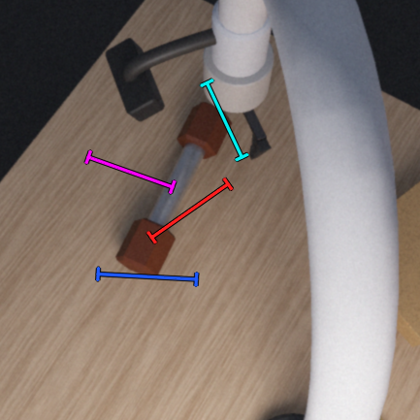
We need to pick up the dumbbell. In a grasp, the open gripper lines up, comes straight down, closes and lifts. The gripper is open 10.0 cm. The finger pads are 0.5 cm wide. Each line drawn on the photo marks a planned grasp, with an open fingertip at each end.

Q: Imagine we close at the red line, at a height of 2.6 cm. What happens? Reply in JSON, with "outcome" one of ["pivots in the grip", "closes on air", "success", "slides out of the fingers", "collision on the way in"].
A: {"outcome": "collision on the way in"}
